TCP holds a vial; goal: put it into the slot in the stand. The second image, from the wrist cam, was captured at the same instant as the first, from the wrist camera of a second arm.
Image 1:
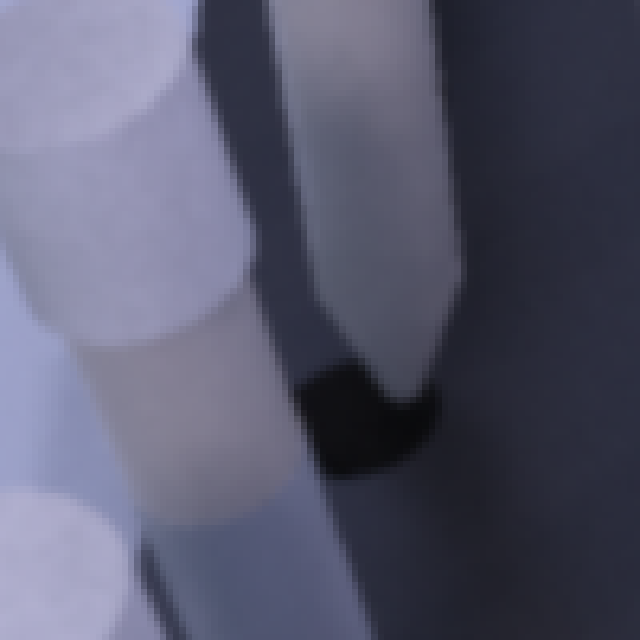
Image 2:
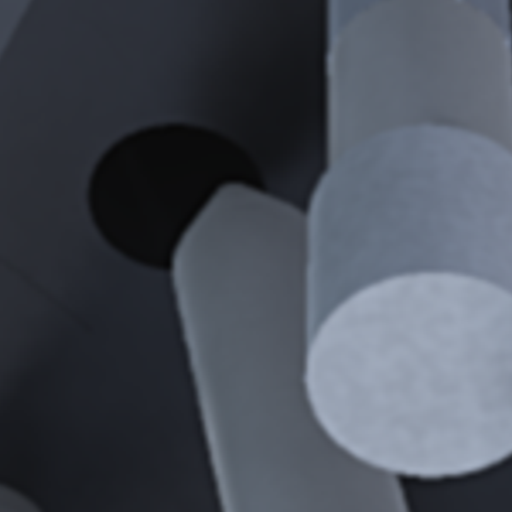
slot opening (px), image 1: [358, 416]
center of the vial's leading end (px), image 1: [403, 388]
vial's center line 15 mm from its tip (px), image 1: [376, 194]
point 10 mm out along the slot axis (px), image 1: [324, 308]
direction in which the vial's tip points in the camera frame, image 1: [0.07, 0.72, 0.69]
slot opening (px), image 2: [176, 198]
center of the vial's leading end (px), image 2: [233, 200]
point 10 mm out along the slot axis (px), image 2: [169, 291]
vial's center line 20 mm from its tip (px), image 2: [275, 362]
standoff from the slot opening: 0.4 mm
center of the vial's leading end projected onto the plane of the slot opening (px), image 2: [233, 196]
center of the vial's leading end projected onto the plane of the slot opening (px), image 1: [404, 392]
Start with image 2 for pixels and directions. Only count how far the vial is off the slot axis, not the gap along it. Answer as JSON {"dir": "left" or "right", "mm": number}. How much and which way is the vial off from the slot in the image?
{"dir": "right", "mm": 3.6}
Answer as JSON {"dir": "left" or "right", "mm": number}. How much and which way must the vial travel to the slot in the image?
{"dir": "left", "mm": 3.6}
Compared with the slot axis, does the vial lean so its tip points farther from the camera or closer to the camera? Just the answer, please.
farther
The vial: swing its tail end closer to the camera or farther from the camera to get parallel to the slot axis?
farther
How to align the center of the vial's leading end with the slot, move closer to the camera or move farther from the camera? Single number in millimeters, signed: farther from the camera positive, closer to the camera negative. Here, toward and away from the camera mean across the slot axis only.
0.4
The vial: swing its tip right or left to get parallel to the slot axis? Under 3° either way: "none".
right
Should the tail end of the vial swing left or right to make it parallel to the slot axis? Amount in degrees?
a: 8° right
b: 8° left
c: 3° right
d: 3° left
b
